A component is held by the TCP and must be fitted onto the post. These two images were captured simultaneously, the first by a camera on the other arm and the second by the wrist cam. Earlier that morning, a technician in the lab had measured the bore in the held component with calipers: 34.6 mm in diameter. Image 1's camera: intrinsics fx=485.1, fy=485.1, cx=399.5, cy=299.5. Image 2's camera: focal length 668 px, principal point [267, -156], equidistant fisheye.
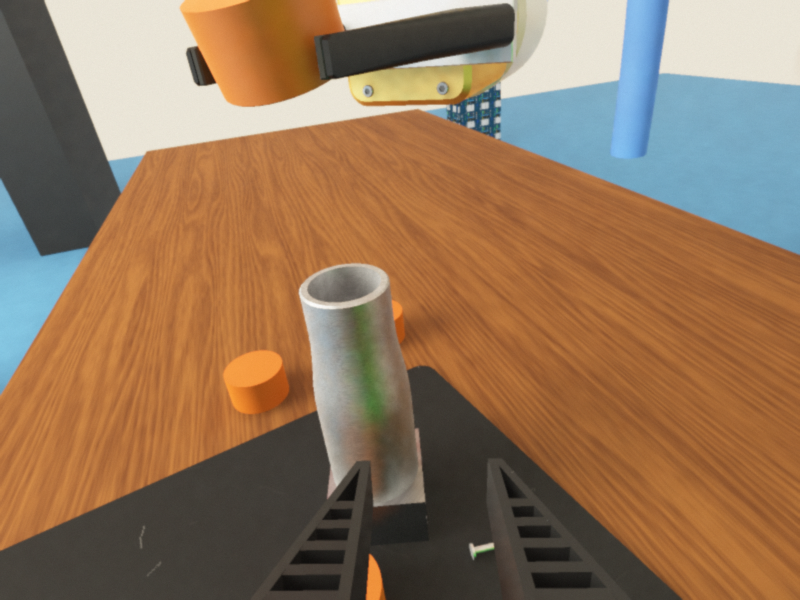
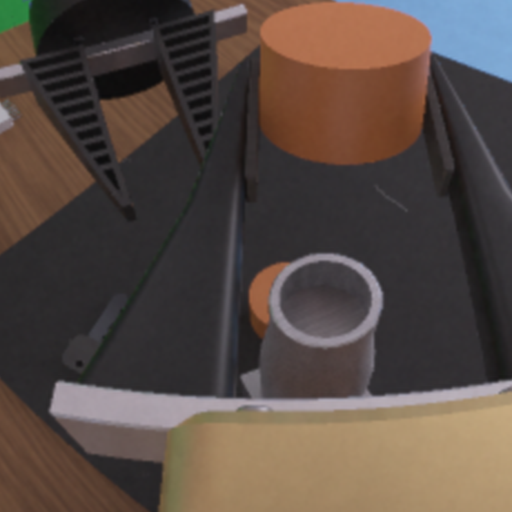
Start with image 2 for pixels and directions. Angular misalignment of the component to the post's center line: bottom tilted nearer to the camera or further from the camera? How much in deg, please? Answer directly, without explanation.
17° nearer
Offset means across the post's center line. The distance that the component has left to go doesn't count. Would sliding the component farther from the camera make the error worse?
Yes
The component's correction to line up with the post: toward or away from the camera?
Toward
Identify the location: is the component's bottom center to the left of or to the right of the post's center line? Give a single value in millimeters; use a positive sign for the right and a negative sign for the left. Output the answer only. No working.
-1.5
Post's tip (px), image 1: [344, 283]
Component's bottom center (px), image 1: [287, 74]
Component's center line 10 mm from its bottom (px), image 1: [272, 35]
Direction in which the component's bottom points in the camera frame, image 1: [0.23, 0.67, 0.71]
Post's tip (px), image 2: [325, 298]
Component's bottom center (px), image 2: [340, 120]
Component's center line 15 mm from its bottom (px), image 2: [344, 62]
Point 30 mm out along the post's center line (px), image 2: [332, 249]
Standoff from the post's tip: 71.7 mm
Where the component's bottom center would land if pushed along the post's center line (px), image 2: [324, 270]
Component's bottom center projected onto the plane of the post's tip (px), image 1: [330, 296]
